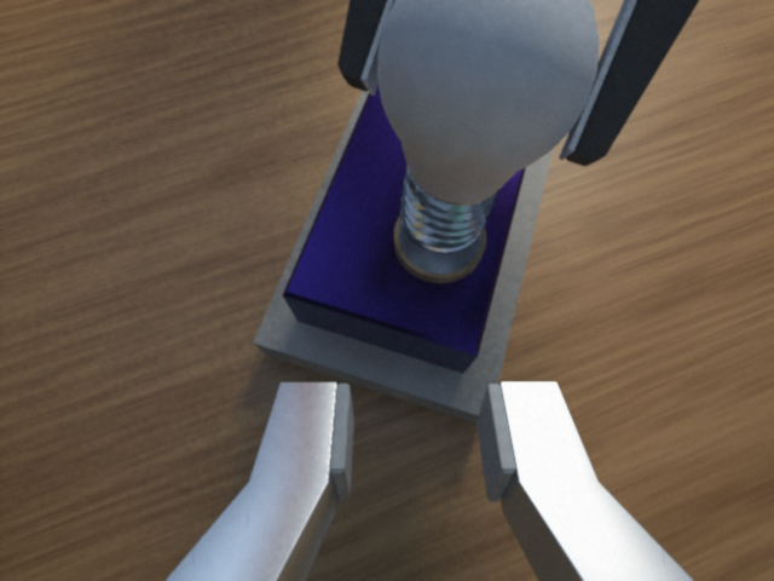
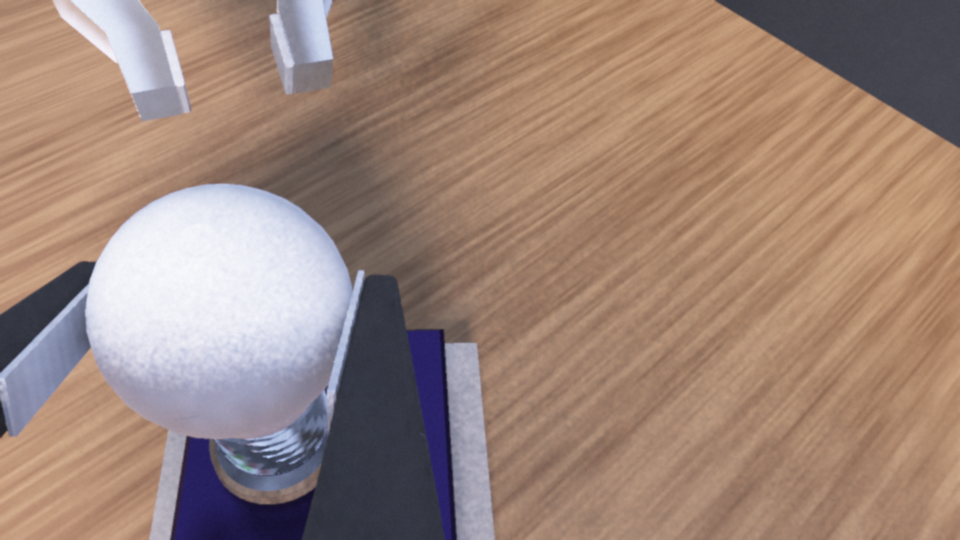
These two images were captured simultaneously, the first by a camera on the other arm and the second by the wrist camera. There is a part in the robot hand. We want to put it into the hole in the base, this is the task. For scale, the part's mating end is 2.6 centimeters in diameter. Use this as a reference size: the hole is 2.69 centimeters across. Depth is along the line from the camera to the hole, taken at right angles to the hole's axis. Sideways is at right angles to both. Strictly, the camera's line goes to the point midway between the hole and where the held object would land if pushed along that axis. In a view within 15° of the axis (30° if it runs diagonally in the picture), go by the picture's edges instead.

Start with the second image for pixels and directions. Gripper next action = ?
Swing the part's rear end 3 deg right and 5 deg away from the camera, pivoting on its lower end. Move the part 0.6 mm left and 1.0 mm away from the camera. Then slide it straight in.
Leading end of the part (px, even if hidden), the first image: (441, 219)
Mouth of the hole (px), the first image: (440, 235)
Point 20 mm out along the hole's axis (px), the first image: (447, 202)
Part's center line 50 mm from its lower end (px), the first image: (478, 84)
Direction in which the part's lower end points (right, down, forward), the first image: [-0.05, 0.43, 0.90]
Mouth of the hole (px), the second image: (274, 436)
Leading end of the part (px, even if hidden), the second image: (273, 423)
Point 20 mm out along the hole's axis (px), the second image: (263, 396)
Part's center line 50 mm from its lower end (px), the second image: (230, 320)
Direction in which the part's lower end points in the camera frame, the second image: [-0.08, 0.53, 0.85]
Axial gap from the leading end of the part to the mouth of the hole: 8.7 mm
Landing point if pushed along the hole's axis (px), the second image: (278, 439)
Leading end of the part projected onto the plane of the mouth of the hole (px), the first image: (438, 232)
